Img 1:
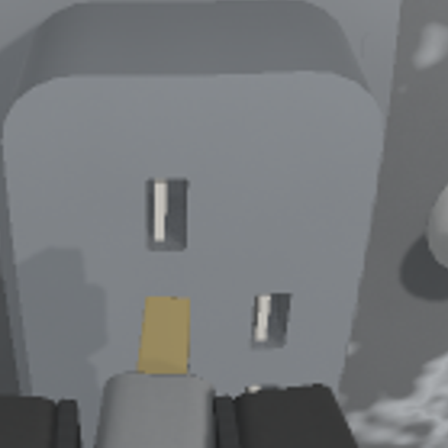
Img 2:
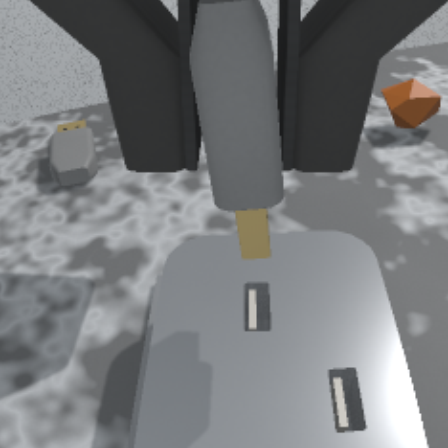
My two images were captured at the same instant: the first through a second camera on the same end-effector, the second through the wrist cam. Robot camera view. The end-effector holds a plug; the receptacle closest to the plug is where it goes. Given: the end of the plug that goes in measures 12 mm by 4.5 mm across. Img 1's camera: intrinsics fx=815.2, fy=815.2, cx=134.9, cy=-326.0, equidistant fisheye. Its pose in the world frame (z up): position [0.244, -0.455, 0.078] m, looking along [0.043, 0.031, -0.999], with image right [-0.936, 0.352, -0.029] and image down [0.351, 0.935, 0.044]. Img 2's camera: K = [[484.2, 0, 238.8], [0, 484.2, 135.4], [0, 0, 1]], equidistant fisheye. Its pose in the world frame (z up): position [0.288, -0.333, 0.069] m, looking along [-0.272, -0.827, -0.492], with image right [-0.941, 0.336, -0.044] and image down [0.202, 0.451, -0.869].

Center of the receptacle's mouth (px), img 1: (167, 216)
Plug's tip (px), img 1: (168, 330)
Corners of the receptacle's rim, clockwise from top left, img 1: (146, 179), (187, 178), (186, 250), (147, 250)
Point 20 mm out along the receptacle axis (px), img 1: (167, 331)
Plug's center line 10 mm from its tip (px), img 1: (161, 402)
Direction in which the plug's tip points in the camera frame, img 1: [0.09, -0.08, 0.99]
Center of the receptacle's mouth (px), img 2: (257, 305)
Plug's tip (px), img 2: (255, 233)
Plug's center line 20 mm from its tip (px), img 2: (242, 128)
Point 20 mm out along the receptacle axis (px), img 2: (254, 226)
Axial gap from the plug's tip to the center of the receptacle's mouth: 19.2 mm
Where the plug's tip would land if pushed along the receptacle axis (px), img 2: (257, 308)
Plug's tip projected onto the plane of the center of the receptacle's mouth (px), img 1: (167, 220)
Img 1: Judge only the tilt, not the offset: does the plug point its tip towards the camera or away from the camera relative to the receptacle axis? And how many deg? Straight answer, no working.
Towards, 2°
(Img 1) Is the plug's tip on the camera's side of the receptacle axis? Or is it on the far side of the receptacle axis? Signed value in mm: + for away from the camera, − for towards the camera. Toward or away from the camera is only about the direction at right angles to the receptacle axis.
0.7
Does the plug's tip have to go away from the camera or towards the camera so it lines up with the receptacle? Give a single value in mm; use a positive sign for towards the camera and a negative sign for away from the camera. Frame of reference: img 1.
0.7
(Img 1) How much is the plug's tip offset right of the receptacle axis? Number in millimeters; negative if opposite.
0.1
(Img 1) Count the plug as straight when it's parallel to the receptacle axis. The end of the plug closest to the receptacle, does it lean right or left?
It leans right.
